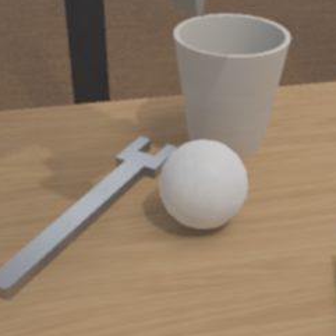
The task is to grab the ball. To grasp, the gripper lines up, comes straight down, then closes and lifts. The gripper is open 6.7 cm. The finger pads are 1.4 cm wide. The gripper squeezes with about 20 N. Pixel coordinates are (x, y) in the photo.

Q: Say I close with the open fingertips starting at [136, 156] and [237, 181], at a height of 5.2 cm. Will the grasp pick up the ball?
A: No
